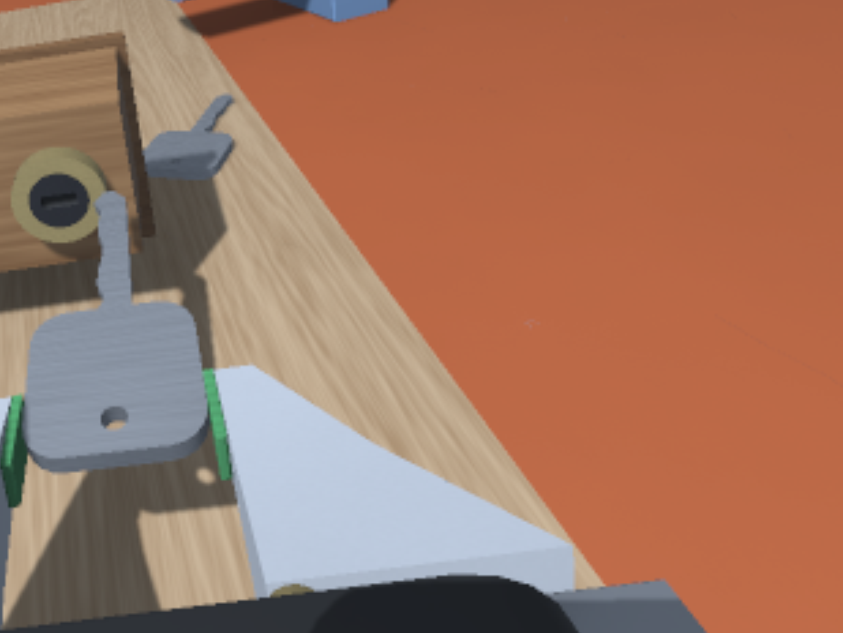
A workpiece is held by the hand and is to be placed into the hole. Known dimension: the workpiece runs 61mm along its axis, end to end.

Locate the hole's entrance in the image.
(59, 200)
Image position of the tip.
(109, 195)
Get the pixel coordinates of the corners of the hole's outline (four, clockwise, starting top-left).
(40, 197), (75, 192), (77, 204), (42, 209)
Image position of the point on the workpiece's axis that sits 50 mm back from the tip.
(115, 396)
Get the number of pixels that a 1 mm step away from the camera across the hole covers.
4.2
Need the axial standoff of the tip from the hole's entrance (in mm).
1.3 mm
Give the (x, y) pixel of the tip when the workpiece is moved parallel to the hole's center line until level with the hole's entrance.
(109, 192)
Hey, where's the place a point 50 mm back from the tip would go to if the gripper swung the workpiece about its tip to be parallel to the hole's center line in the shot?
(111, 361)
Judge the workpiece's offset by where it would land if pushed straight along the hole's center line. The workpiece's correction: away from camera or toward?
Away from the camera.
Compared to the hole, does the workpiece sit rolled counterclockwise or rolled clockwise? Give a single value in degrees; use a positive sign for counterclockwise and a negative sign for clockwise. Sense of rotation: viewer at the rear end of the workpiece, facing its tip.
0
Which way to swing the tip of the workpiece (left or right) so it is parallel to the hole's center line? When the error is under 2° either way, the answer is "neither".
neither
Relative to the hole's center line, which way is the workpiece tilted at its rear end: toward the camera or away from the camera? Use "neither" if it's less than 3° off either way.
Away
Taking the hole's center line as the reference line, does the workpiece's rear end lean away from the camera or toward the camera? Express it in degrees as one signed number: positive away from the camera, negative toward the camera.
8
